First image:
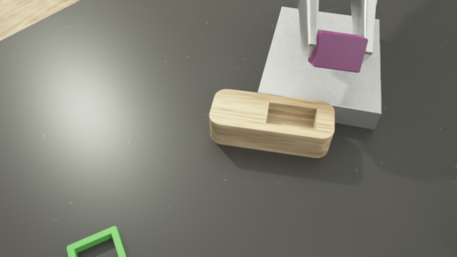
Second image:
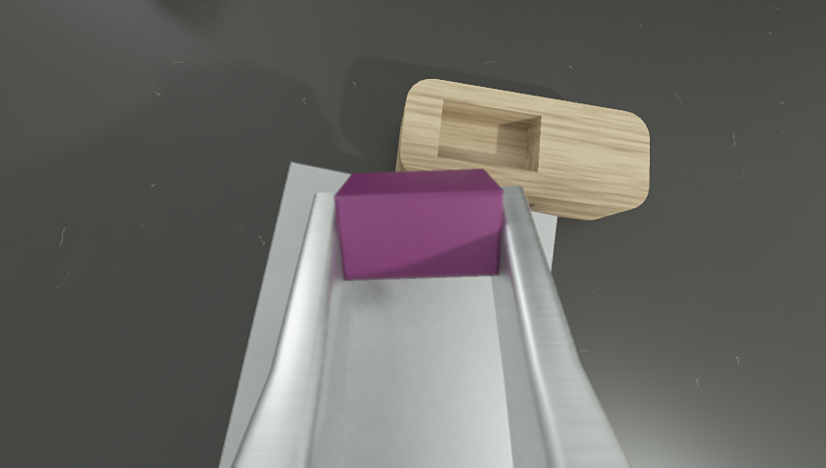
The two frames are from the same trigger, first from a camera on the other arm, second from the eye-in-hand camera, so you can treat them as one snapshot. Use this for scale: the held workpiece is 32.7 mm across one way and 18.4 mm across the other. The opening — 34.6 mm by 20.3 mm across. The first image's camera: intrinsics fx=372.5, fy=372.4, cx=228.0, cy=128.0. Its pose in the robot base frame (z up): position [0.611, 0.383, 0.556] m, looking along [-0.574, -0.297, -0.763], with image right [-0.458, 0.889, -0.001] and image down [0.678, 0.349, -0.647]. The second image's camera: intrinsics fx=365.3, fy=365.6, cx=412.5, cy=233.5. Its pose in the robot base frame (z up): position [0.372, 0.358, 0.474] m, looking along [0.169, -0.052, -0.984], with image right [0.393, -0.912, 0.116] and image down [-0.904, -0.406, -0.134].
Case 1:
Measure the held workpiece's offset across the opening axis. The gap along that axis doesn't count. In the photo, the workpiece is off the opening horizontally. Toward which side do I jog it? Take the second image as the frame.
The right side
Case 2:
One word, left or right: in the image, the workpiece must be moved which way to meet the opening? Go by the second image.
right
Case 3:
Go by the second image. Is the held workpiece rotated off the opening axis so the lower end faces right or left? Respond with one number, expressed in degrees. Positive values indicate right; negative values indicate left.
6
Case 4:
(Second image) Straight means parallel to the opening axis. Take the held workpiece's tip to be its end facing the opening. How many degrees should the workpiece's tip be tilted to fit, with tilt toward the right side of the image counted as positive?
-6°
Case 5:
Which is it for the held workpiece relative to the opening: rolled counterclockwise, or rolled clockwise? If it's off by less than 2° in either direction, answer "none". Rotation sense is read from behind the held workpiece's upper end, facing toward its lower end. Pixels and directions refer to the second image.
counterclockwise
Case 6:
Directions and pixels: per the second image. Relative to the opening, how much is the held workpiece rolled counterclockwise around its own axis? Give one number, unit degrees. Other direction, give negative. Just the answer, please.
10
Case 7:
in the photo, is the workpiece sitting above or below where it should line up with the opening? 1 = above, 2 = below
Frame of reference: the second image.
2
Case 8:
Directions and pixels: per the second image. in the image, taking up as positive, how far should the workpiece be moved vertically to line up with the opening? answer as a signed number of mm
+29.1 mm
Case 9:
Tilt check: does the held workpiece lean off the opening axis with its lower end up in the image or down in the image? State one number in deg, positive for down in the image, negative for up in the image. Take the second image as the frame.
-29
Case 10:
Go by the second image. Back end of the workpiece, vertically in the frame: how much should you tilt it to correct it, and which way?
29°, up
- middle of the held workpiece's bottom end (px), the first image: (332, 67)
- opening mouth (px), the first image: (291, 115)
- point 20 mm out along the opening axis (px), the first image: (295, 95)
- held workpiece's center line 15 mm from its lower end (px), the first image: (337, 46)
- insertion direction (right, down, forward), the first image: [0.00, 0.65, 0.76]
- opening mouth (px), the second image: (490, 135)
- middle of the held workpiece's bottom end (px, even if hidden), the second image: (418, 205)
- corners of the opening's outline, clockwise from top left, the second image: (443, 99), (541, 115), (538, 172), (437, 157)
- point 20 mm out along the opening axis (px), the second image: (513, 107)
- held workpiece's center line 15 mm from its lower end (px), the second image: (419, 224)
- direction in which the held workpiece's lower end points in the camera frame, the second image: [0.00, -0.36, 0.93]
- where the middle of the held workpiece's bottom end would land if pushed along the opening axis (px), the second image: (409, 219)
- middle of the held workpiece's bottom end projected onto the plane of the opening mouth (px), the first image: (326, 89)
